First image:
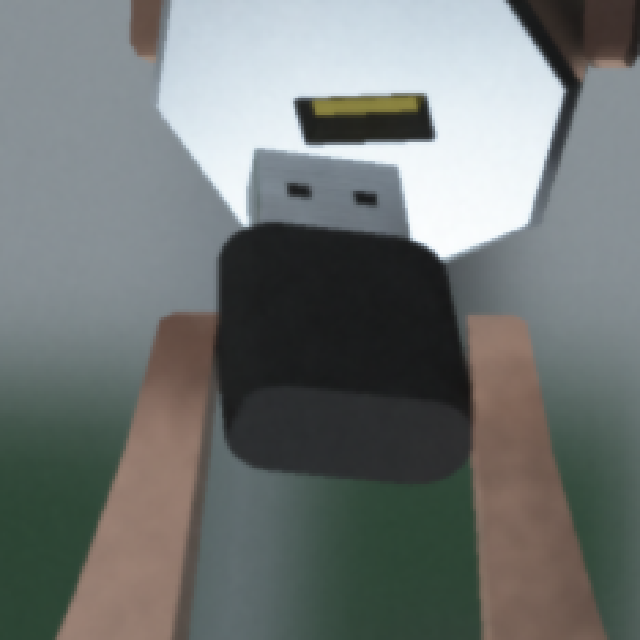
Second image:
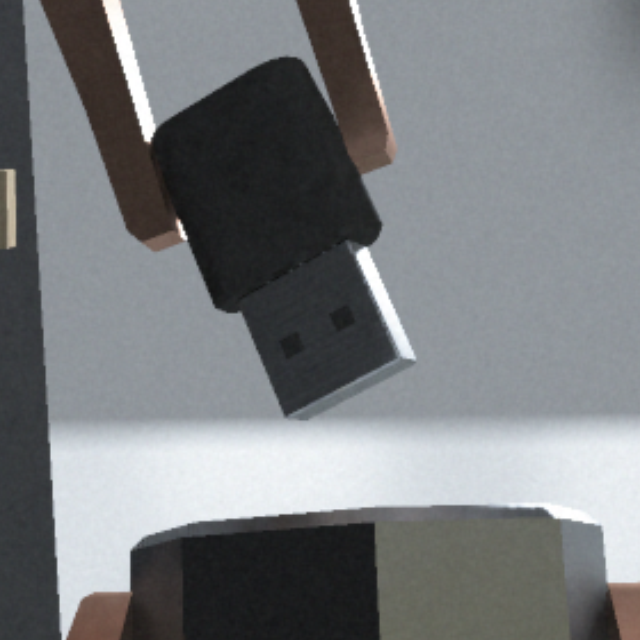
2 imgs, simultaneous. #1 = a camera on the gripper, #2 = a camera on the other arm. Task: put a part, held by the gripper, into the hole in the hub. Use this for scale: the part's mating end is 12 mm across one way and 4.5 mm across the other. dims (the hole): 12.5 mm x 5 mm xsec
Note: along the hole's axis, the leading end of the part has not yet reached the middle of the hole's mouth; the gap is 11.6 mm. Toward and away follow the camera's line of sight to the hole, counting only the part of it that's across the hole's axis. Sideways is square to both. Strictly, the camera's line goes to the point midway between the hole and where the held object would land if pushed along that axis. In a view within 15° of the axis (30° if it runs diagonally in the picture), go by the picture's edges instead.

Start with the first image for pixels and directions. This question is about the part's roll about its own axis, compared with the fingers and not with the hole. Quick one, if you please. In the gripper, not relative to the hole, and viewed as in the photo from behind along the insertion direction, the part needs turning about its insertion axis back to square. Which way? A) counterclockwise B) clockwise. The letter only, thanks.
A

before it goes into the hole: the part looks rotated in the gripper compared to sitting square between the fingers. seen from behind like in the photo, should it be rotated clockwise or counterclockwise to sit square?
counterclockwise

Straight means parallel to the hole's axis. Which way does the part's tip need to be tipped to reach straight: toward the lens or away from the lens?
Toward the lens, by 9°.

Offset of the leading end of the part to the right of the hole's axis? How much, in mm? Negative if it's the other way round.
-0.9

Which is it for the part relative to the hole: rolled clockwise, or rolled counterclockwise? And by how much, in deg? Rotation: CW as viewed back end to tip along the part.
Clockwise, 24°

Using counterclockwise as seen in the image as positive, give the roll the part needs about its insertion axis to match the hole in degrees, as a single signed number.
24

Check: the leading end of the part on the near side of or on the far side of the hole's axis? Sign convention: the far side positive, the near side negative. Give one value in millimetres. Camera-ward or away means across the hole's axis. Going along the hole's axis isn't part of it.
-1.4

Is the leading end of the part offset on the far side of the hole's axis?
No

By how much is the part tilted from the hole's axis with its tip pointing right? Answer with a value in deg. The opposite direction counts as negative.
-18

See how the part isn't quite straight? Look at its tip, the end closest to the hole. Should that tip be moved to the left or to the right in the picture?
Right
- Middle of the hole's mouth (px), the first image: [364, 119]
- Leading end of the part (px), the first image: [322, 177]
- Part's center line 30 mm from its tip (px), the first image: [350, 436]
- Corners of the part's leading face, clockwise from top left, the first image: [254, 145], [400, 163], [388, 208], [245, 191]
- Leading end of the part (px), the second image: [352, 391]
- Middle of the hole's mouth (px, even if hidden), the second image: [359, 526]
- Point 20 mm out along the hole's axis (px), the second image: [348, 302]
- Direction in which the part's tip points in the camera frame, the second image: [0.40, 0.88, -0.26]
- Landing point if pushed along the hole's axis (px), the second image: [358, 525]
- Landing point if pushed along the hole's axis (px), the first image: [361, 104]

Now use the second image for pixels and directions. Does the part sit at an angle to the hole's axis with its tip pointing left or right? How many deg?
Right, 20°

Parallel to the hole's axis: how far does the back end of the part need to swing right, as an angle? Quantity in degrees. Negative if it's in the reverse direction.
20

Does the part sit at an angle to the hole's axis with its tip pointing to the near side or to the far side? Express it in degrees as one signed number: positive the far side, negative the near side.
-3

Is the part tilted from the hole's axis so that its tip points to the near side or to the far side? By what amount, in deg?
Near side, 3°
